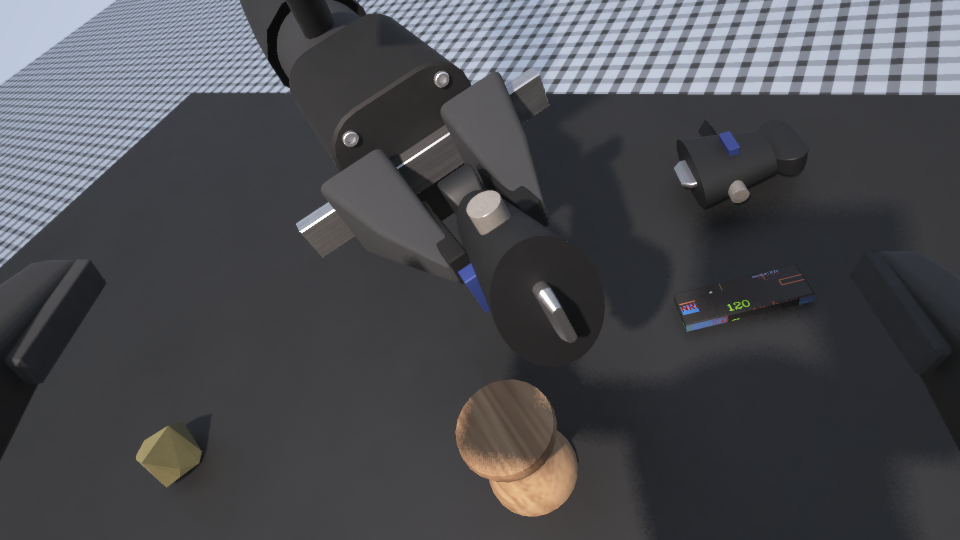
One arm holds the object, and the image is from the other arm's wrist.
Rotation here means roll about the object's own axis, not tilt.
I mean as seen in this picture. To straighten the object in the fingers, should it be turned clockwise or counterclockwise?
clockwise

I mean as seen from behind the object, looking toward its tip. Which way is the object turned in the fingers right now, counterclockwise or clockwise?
clockwise

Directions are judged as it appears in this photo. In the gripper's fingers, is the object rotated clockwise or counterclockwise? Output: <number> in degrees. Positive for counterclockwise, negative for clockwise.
+2
